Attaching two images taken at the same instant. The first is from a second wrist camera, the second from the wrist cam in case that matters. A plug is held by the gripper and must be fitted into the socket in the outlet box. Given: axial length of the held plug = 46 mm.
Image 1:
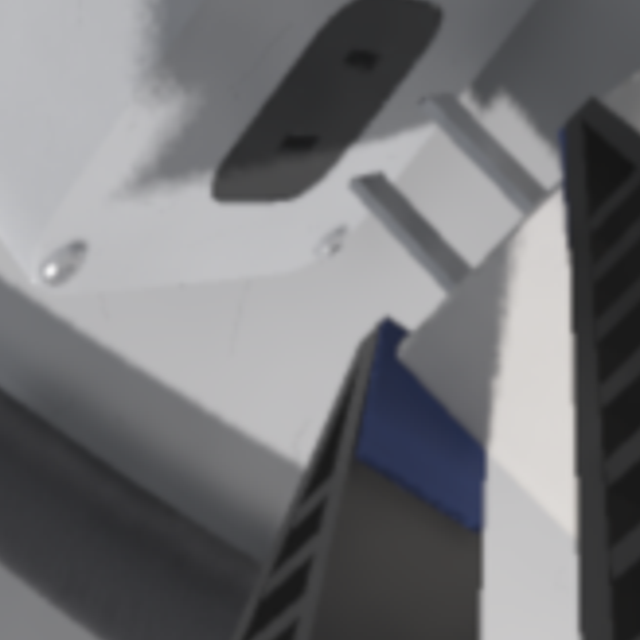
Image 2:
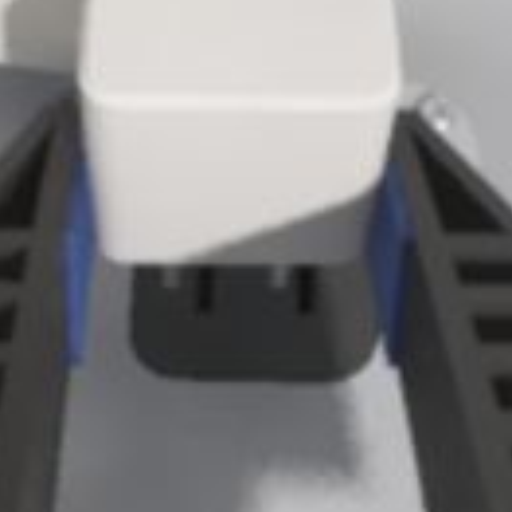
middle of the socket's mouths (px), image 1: [330, 103]
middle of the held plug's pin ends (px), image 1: [397, 137]
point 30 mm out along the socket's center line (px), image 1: [511, 282]
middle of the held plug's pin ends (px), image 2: [224, 266]
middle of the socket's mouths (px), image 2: [255, 287]
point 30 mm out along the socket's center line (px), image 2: [246, 176]
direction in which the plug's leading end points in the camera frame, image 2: [-0.03, 0.57, 0.82]
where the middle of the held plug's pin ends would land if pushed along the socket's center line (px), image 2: [228, 298]
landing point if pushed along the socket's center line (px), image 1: [339, 80]
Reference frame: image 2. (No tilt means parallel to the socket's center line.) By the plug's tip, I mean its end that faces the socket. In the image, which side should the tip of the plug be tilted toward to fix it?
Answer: Right
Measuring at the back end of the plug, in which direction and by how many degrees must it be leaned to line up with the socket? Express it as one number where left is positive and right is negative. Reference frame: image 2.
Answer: +5°
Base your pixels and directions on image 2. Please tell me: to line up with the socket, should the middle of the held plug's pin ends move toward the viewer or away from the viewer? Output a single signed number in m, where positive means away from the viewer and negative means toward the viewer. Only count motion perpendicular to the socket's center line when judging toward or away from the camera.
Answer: +0.001
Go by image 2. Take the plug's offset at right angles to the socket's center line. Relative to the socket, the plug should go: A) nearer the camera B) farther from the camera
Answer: B
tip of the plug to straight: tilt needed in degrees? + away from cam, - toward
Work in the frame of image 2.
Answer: +6°
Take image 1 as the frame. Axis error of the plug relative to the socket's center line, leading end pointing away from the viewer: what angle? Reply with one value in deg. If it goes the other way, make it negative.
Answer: -8
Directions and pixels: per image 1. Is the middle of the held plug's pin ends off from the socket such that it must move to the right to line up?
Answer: no
